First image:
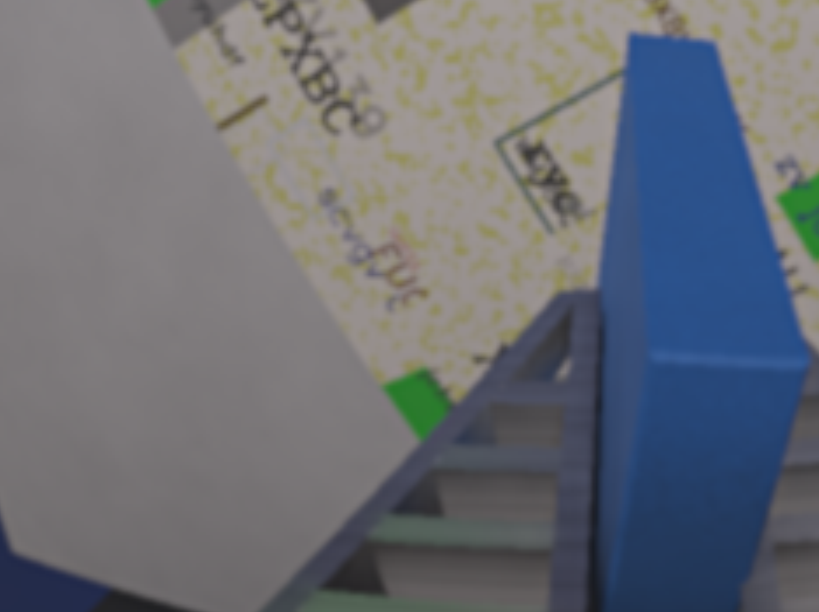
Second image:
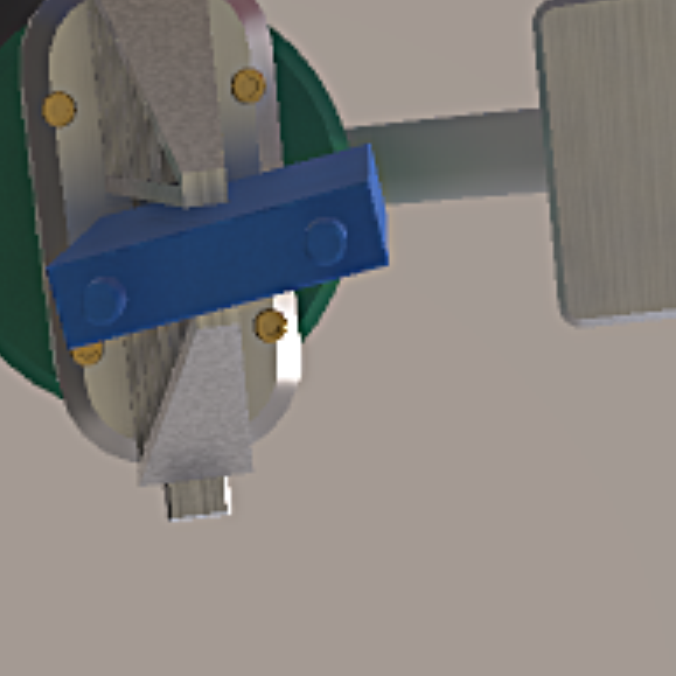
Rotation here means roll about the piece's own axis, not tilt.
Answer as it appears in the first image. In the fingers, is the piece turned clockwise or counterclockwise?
Clockwise
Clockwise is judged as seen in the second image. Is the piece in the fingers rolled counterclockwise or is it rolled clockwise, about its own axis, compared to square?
Counterclockwise
